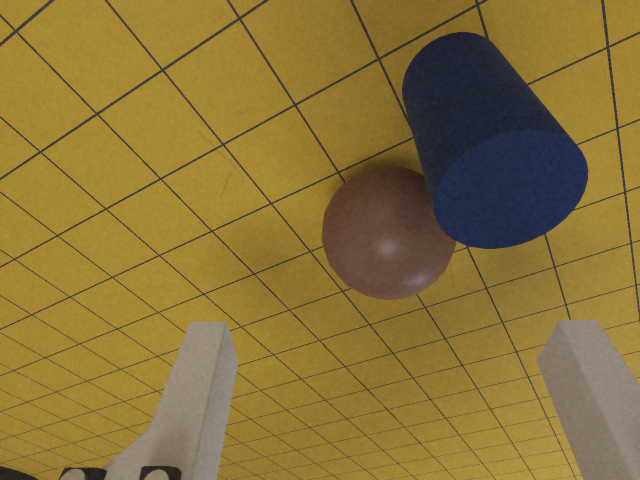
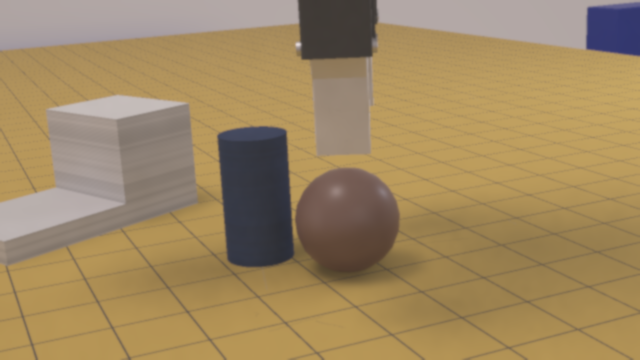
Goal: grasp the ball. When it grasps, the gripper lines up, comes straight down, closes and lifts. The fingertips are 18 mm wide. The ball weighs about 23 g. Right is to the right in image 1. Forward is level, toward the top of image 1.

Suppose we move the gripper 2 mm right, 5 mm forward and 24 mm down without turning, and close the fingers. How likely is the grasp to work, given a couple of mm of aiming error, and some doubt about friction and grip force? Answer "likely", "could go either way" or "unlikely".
unlikely

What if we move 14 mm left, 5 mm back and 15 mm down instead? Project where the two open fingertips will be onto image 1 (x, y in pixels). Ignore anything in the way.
[196, 307] and [470, 306]

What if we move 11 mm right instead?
[275, 343] and [591, 343]

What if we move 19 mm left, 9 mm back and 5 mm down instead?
[170, 345] and [456, 344]
